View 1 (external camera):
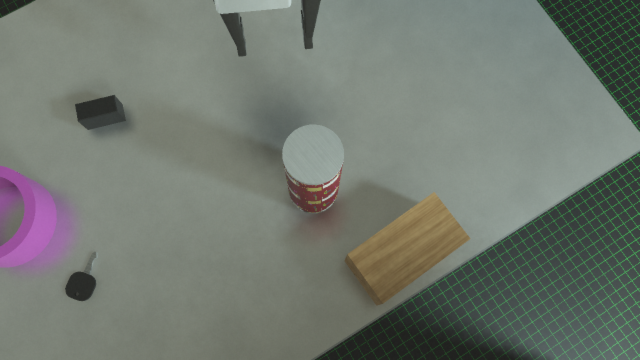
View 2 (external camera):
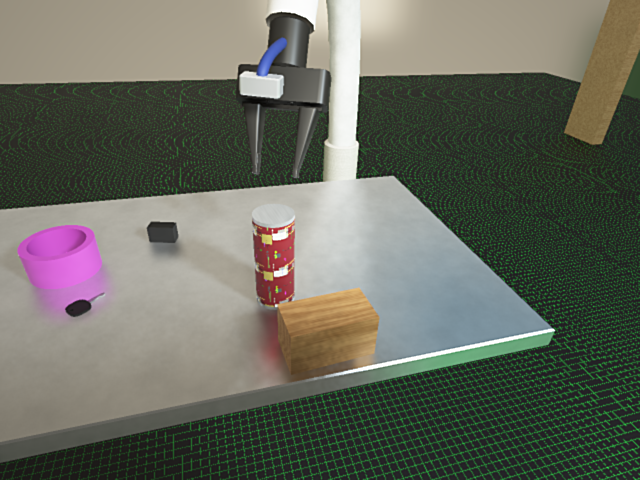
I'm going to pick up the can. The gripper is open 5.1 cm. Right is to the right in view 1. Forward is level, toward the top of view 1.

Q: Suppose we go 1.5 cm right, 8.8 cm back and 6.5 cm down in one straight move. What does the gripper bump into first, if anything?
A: The can
